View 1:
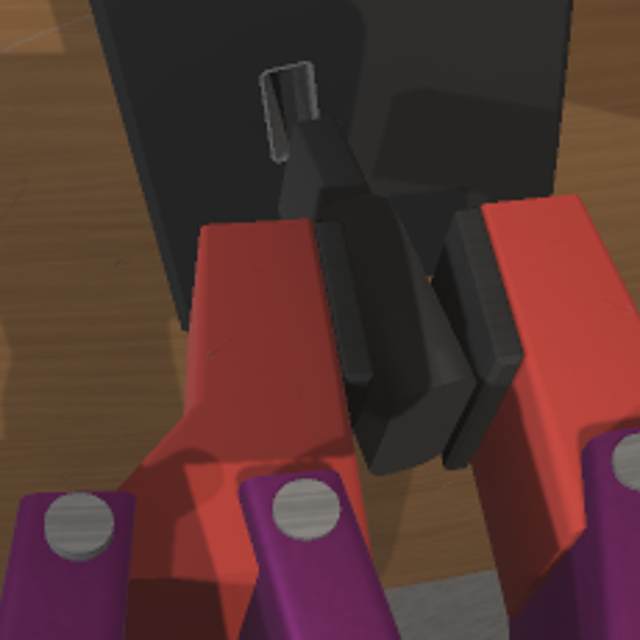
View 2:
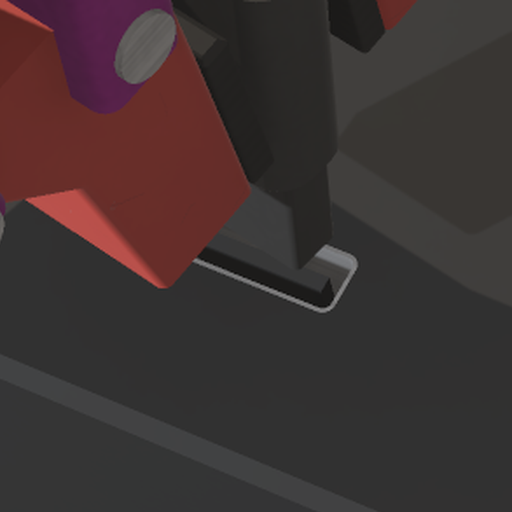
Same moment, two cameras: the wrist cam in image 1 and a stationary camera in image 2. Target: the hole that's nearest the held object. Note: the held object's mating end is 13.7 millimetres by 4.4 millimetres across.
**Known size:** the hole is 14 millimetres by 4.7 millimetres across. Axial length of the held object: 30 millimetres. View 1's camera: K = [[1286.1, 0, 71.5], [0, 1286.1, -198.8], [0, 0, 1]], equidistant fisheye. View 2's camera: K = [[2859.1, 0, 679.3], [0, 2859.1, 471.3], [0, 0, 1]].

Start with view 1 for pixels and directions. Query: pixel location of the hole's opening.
x=291, y=113

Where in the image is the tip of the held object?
x=305, y=163

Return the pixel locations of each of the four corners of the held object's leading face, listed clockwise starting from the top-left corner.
x=292, y=121, x=336, y=112, x=317, y=201, x=276, y=210

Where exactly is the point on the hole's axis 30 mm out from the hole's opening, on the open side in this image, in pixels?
x=364, y=370

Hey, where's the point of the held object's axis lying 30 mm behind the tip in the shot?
x=420, y=427

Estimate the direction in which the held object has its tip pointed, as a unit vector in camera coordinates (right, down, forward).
[-0.21, -0.56, 0.80]

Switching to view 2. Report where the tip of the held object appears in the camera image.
x=243, y=207

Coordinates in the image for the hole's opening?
x=258, y=252

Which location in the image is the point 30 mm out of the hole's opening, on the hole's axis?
x=184, y=16

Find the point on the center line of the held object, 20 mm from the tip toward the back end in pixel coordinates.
x=219, y=26

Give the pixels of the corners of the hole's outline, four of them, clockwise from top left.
x=191, y=195, x=356, y=261, x=327, y=311, x=161, y=244

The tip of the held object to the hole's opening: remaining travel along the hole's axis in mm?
6 mm

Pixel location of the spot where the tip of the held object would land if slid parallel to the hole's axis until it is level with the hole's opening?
x=258, y=253

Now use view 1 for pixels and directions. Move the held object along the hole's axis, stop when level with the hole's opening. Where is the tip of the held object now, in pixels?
x=291, y=113

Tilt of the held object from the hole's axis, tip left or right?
left

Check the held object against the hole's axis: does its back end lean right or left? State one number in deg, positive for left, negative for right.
-6

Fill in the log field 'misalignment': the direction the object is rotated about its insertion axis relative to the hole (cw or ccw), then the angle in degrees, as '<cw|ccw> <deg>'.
cw 11

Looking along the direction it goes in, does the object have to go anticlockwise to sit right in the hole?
Yes

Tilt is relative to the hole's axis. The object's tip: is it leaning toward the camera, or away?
toward

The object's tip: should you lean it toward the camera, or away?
away

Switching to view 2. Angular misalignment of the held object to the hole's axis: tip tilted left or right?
left
